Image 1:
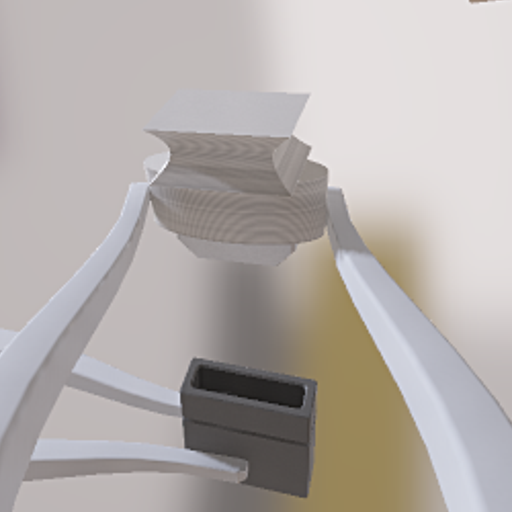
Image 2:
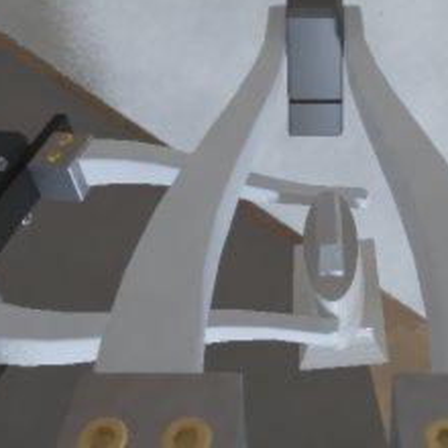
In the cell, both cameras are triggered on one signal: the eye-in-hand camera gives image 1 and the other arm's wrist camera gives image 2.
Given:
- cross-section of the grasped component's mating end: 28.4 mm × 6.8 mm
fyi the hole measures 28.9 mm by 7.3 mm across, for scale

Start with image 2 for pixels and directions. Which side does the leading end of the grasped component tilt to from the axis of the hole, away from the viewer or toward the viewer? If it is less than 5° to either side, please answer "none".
none
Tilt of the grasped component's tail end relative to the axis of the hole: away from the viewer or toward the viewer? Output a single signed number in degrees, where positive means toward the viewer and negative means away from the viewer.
3
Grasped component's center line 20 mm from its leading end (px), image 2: (334, 272)
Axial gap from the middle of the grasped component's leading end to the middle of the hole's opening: 40.2 mm
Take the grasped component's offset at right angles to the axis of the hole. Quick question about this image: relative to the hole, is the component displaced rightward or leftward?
It's displaced rightward.
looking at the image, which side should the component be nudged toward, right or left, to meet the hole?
left
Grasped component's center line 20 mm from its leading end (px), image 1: (234, 181)
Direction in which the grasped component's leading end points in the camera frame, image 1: [0.08, 0.92, 0.38]
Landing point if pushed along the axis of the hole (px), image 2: (327, 97)
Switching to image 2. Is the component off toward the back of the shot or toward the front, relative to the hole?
Toward the front
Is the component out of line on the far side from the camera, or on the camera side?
On the camera side, 2.1 mm.
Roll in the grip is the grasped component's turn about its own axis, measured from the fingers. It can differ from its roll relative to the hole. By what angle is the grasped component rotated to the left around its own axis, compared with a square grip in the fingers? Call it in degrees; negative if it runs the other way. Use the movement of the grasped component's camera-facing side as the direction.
-15
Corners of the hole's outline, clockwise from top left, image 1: (198, 364), (306, 385), (301, 408), (190, 386)
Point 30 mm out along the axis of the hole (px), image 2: (315, 183)
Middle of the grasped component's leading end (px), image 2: (327, 217)
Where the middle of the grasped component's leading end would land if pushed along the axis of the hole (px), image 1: (243, 375)
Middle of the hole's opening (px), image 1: (248, 385)
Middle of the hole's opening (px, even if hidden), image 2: (315, 91)
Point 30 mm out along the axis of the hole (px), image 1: (246, 298)
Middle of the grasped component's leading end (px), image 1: (239, 256)
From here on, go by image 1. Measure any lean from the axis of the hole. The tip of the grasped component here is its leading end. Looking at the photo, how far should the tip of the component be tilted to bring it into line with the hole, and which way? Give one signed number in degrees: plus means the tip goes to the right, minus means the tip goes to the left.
-2°
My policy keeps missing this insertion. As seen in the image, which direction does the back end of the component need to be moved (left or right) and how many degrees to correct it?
Right, 2 degrees
